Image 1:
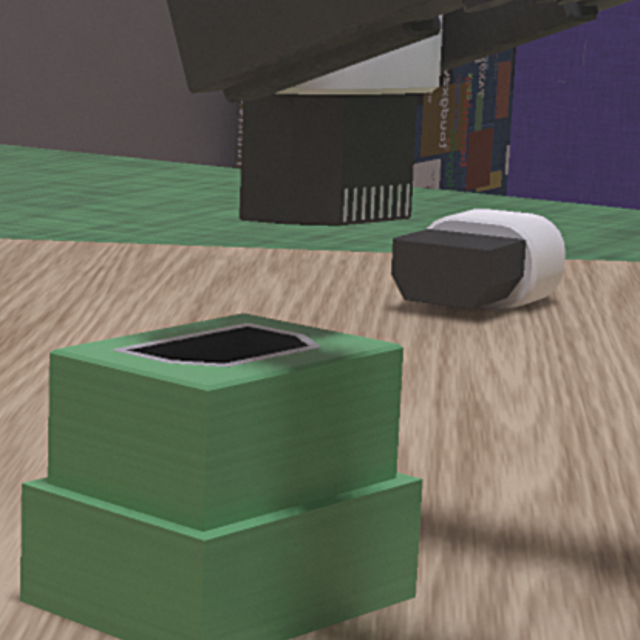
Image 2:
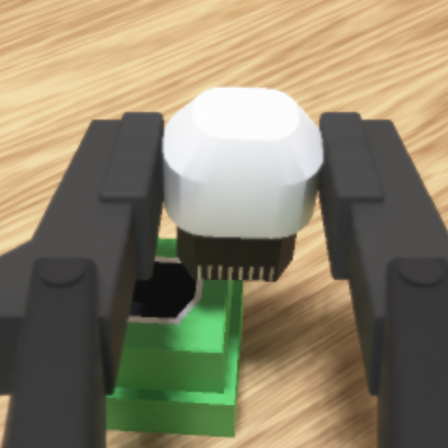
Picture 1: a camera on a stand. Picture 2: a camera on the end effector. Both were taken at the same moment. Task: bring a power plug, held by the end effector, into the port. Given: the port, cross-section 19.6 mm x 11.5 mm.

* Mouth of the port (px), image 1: [227, 346]
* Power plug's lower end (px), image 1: [333, 219]
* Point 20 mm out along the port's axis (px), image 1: [233, 162]
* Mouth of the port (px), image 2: [141, 288]
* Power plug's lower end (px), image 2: [234, 253]
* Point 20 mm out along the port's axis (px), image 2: [130, 219]
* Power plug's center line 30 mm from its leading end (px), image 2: [244, 124]
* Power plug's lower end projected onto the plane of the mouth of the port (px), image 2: [235, 293]
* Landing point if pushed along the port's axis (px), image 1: [328, 325]
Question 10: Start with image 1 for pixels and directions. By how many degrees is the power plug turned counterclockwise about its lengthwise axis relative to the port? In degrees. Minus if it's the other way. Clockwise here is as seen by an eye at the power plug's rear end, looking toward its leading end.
+3.6
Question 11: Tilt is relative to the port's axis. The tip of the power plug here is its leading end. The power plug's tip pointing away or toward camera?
toward
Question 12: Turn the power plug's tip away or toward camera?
away
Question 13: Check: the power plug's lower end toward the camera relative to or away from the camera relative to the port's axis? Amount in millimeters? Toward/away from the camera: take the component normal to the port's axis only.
Away, 12.9 mm
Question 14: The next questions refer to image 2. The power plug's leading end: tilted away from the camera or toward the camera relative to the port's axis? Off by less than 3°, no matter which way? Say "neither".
neither
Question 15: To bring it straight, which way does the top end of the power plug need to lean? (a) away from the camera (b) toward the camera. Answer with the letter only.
b
